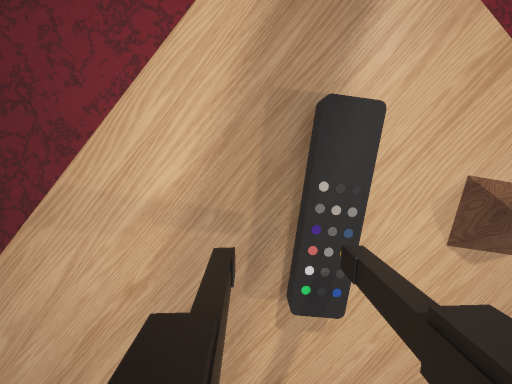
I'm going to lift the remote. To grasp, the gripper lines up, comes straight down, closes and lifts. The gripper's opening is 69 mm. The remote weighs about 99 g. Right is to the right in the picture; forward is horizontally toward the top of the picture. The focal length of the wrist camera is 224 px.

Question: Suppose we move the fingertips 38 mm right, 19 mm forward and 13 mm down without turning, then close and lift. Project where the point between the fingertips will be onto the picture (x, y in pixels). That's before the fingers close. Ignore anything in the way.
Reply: [339, 223]

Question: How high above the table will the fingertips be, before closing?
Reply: 23 mm

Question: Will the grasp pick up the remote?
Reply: No.

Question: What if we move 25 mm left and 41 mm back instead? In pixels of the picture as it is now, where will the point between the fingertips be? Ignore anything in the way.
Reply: [250, 315]

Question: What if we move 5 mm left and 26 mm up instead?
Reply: [287, 279]
